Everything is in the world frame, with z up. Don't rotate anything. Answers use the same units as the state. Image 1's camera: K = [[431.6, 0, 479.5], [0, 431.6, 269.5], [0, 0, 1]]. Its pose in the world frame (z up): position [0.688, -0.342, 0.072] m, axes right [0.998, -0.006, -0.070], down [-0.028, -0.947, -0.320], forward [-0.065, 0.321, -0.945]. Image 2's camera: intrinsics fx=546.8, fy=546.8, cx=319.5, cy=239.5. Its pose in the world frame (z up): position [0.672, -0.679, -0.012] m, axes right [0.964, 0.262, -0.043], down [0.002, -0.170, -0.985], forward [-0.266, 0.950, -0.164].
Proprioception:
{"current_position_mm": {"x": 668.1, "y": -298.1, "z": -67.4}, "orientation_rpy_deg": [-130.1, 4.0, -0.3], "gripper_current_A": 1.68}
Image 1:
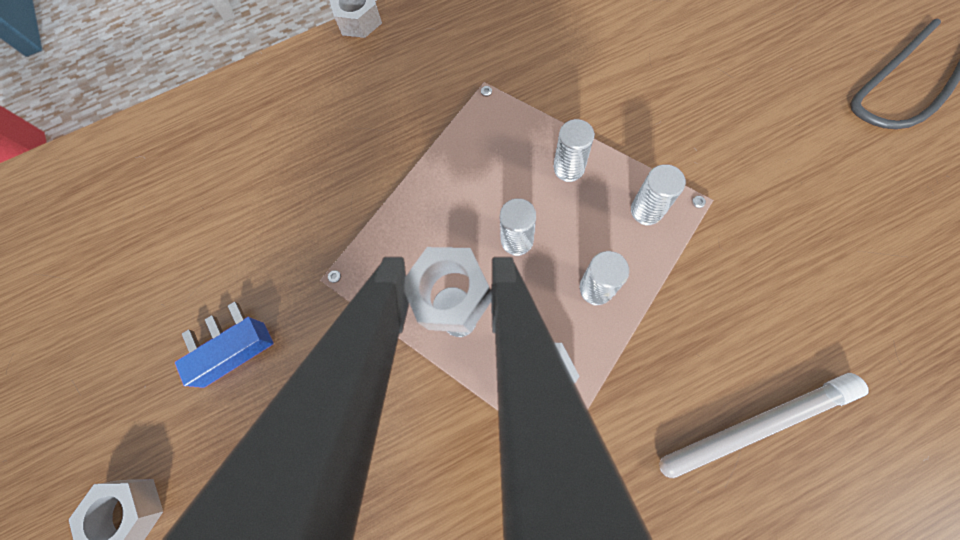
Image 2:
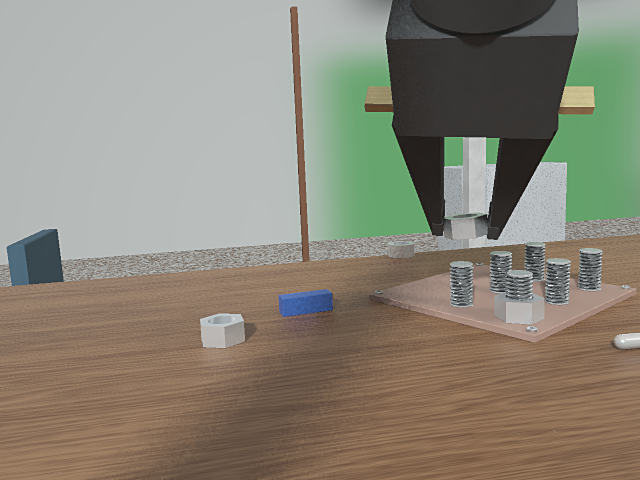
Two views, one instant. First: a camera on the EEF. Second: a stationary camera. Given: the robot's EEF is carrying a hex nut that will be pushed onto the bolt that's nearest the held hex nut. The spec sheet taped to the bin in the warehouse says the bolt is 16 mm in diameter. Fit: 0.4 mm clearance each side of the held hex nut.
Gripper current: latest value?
1.68 A

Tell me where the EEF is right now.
{"x": 668.1, "y": -298.1, "z": -67.4}
